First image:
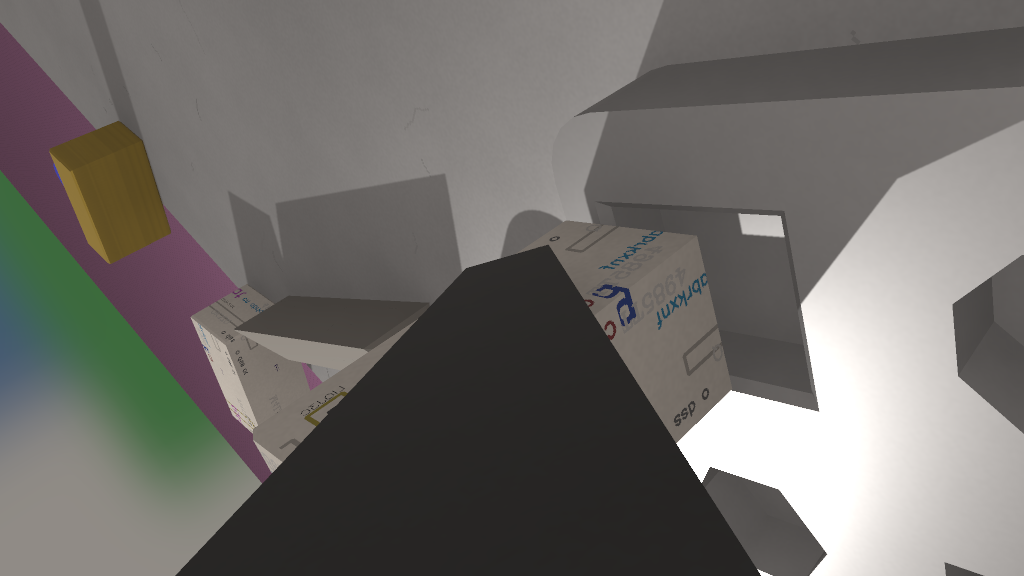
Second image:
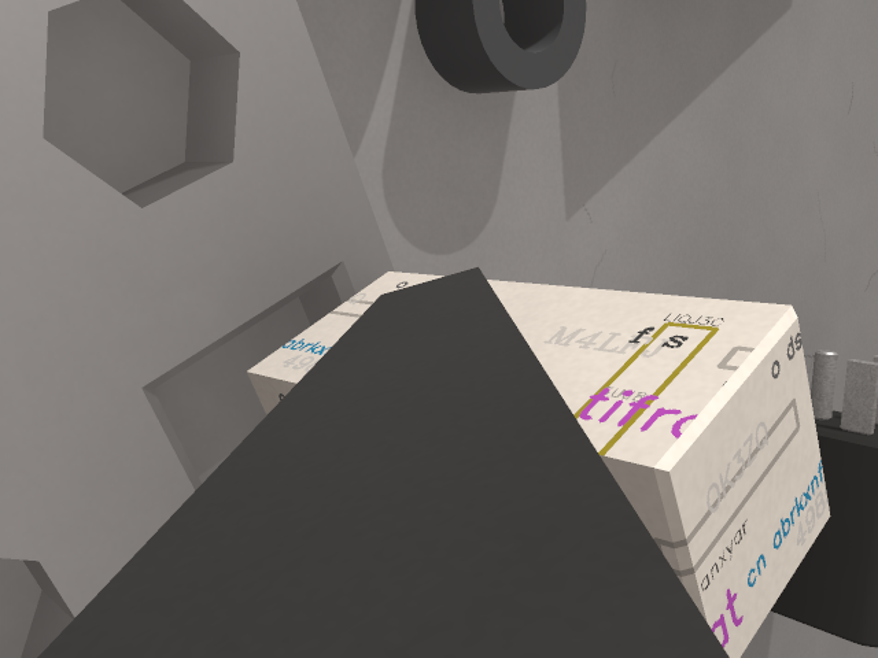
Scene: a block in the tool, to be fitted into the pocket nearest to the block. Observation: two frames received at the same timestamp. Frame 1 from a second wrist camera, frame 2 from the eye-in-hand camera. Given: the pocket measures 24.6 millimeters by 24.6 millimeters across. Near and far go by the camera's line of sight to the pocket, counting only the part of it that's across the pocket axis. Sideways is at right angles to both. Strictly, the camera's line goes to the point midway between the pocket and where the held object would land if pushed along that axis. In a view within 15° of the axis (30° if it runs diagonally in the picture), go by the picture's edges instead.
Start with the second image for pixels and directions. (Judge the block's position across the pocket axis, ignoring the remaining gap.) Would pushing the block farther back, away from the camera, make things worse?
Yes

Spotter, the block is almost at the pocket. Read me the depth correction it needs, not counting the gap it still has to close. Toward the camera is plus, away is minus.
+4.9 mm

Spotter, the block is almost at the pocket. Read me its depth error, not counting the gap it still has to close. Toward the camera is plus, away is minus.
-4.9 mm

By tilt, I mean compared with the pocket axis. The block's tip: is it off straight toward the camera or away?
Toward, by 2°.

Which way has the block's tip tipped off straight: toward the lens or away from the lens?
Toward the lens, by 2°.

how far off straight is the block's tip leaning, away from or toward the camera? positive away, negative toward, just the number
-2°

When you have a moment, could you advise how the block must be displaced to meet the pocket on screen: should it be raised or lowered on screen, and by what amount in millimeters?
Lowered, 4.6 mm

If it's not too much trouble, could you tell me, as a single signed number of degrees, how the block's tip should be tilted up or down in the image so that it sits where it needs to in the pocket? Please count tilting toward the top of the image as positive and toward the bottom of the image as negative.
+3°

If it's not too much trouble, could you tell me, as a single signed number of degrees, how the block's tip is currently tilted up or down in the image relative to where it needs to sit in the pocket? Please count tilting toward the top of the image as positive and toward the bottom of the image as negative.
-3°

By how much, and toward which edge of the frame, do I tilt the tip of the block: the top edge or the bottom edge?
3° toward the top edge
